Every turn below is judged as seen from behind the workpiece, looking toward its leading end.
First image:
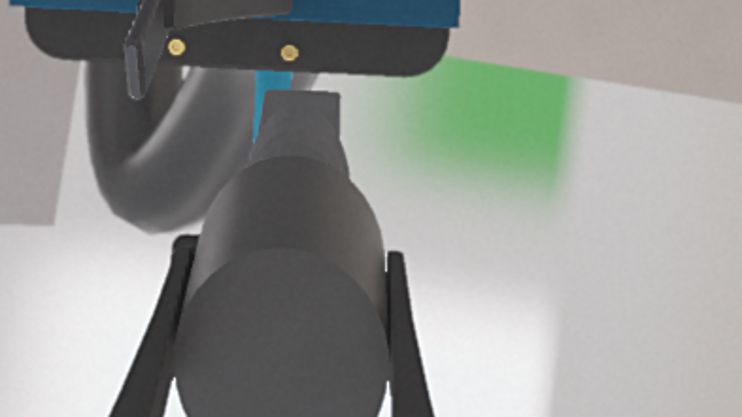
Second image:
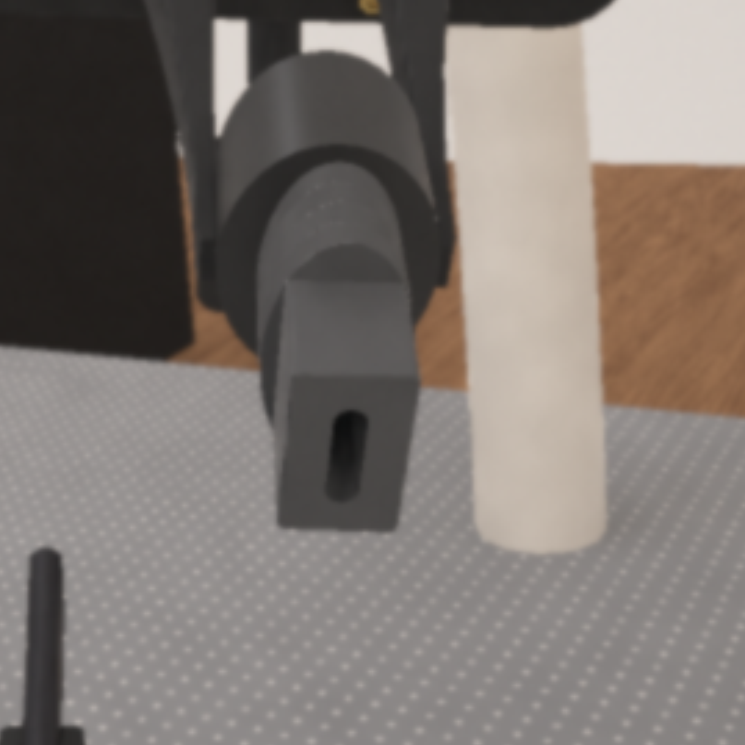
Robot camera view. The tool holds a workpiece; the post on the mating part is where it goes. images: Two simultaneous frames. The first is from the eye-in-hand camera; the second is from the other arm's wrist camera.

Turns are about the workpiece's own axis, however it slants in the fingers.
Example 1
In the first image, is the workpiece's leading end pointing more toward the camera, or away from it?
Away
